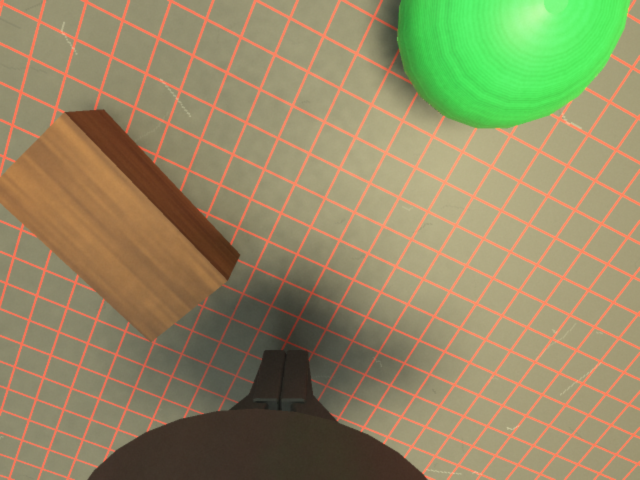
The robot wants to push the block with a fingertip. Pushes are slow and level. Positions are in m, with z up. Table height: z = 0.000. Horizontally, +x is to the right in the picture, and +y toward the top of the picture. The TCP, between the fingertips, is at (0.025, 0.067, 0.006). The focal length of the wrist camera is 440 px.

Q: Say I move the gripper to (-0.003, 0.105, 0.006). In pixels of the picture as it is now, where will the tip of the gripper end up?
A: (189, 266)

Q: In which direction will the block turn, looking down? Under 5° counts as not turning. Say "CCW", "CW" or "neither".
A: neither
